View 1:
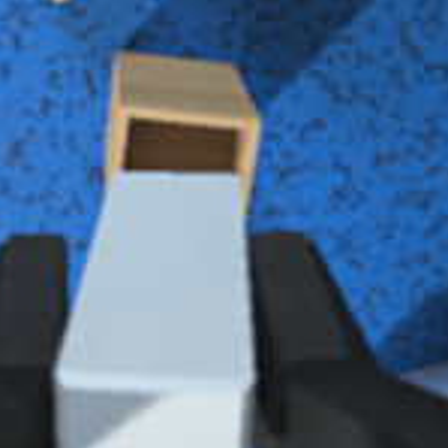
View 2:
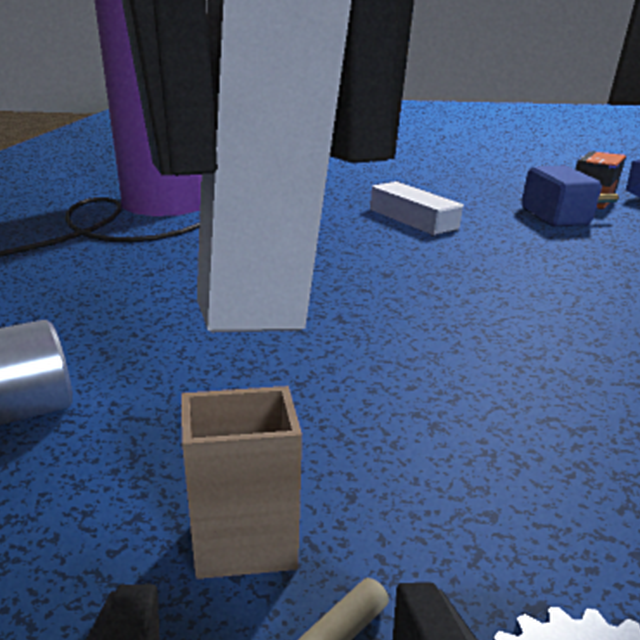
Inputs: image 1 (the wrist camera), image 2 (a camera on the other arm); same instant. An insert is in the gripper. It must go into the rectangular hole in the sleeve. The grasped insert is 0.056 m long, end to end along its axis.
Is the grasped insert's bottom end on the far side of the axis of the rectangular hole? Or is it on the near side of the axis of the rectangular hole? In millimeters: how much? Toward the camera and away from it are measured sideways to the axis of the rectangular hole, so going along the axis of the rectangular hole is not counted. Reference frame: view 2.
far side, 0.1 mm

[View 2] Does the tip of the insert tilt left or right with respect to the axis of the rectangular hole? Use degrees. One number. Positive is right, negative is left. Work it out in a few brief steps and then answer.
Tip at [249, 318]
30 mm back along its center line: [264, 145]
If it were straight, that would be at [244, 145]
The difference has a component of 19.3 px right
At about 6.26 px/mm, that's 19.3 / 6.26 = 3.1 mm
Its rear end leans asin(3.1 / 30) = 6° that way, so its tip points left
Answer: -6

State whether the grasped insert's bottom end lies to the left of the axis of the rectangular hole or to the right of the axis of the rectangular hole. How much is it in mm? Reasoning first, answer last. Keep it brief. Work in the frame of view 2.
Tip at [249, 318], rectangular hole at [238, 413]
Gap along the axis ≈ 20.9 mm
Pushed straight in, it lands at [251, 412]
Its miss has a component of 12.7 px right
Scale that way ≈ 4.89 px/mm
Offset = 12.7 / 4.89 = 2.6 mm
Answer: right, 2.6 mm

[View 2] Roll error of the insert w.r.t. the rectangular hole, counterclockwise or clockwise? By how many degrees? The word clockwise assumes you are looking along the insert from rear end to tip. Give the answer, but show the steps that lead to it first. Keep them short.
Across its tip, its midline runs from [207, 319] to [289, 318]
Matched to the rectangular hole, that would run from [206, 316] to [290, 320]
So it's rolled about 7° counterclockwise
Answer: counterclockwise, 7°

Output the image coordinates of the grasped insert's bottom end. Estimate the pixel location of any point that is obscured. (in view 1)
[175, 214]

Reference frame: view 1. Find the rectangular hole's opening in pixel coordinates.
[182, 167]

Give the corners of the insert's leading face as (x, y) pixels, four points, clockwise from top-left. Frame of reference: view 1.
[121, 175], [232, 179], [229, 251], [120, 247]

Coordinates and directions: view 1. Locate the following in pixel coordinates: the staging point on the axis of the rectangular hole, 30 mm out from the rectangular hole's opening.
[199, 242]

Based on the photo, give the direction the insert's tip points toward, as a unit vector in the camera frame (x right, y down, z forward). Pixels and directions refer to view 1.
[0.07, -0.17, 0.98]

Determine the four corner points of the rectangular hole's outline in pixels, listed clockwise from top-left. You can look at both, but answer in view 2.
[189, 396], [281, 390], [292, 430], [190, 438]

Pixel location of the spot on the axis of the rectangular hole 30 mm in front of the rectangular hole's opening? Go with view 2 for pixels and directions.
[233, 272]

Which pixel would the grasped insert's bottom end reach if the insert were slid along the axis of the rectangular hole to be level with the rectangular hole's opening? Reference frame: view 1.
[167, 165]
